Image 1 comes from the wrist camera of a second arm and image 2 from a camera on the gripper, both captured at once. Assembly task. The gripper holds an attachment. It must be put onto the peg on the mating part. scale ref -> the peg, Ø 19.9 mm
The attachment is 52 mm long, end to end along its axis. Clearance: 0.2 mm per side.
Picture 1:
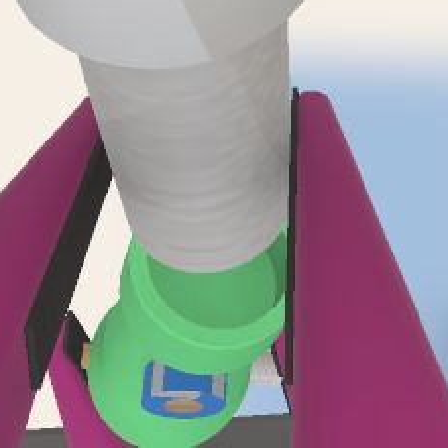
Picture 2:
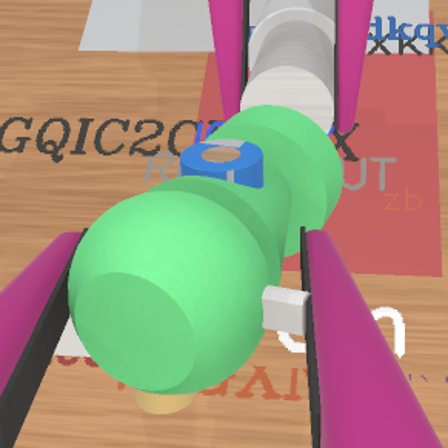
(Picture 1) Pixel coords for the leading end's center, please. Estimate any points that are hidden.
(220,256)
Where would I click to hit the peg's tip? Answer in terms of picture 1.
(209,193)
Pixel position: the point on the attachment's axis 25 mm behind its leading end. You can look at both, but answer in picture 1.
(188,324)
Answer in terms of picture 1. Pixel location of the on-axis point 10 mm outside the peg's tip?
(215,232)
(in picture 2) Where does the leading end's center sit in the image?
(276,169)
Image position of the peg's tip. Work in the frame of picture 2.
(287,111)
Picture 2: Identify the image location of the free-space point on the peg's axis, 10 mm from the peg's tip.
(283,128)
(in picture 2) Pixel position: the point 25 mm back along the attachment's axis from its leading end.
(221,232)
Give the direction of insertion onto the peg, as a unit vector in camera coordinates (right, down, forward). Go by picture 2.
[0.06, -0.34, 0.94]
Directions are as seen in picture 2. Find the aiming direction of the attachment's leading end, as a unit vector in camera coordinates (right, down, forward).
[0.32, -0.33, 0.89]
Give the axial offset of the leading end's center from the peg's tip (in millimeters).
24
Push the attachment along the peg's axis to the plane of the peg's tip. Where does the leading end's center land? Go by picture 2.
(284,125)
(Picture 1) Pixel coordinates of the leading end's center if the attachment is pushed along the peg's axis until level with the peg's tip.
(207,170)
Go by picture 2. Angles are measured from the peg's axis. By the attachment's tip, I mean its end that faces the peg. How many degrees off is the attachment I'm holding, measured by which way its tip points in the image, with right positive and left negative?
15°
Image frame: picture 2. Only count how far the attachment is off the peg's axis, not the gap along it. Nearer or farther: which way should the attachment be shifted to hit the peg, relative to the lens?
Nearer
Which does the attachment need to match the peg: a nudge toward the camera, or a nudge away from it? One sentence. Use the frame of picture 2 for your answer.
It needs a nudge toward the camera.
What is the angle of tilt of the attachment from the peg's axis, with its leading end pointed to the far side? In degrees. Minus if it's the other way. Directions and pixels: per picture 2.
-3
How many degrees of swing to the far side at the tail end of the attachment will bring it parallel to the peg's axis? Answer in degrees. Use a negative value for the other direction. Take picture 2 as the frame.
-3
